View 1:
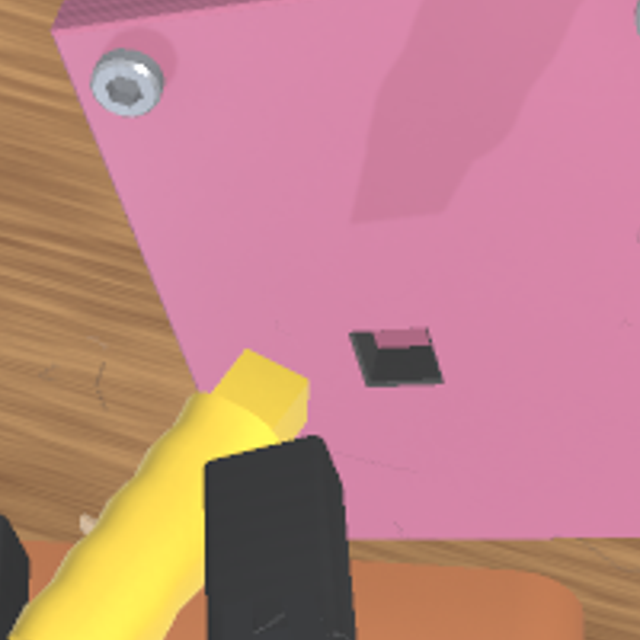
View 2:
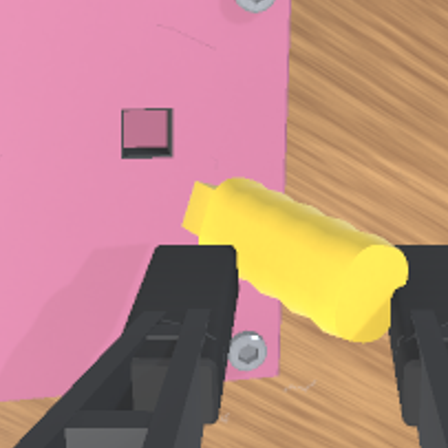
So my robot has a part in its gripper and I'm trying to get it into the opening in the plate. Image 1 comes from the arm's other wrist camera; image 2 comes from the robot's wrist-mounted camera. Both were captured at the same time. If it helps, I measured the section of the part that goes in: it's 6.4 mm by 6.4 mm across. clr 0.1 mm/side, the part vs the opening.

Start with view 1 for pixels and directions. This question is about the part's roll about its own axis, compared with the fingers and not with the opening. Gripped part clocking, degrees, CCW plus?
-22°

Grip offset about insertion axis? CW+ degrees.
+22°

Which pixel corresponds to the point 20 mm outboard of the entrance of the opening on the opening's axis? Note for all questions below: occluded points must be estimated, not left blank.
(357, 524)

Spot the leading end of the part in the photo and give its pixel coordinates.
(277, 383)

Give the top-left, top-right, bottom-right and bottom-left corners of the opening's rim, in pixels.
(352, 334), (424, 330), (440, 381), (369, 385)

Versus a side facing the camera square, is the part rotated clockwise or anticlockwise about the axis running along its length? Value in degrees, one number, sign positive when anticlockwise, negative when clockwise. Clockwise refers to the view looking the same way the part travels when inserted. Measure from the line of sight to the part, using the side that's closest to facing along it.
19

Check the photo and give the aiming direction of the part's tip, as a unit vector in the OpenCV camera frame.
[0.61, -0.70, 0.37]

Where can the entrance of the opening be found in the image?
(396, 358)

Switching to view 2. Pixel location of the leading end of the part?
(207, 207)

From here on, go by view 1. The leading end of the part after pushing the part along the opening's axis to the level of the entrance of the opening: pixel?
(300, 302)

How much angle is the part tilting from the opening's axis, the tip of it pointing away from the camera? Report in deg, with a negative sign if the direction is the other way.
-10

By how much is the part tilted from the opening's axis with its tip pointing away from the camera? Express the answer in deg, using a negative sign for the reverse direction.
-10

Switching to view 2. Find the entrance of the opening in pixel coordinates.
(147, 133)

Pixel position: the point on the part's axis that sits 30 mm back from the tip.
(345, 279)

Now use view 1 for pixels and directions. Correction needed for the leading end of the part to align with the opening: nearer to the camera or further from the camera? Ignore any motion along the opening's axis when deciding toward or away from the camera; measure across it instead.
further

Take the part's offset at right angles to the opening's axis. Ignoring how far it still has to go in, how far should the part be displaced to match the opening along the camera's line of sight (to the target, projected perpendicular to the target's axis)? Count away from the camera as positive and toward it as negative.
+4.3 mm

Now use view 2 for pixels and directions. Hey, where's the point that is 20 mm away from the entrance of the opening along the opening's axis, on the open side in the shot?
(162, 175)

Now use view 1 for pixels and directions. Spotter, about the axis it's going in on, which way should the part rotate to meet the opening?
Counterclockwise

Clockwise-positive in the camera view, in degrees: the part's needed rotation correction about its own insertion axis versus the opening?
-20°

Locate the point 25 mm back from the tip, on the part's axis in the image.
(118, 593)

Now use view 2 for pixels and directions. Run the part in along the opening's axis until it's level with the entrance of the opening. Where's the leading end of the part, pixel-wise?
(196, 184)

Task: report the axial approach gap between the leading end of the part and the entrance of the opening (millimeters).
10.3 mm

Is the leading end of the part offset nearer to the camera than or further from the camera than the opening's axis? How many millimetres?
further, 9.8 mm

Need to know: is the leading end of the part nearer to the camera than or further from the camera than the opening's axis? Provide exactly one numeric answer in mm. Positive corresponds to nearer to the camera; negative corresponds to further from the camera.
-9.8

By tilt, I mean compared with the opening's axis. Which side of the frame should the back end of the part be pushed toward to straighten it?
Left

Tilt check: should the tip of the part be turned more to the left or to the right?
right
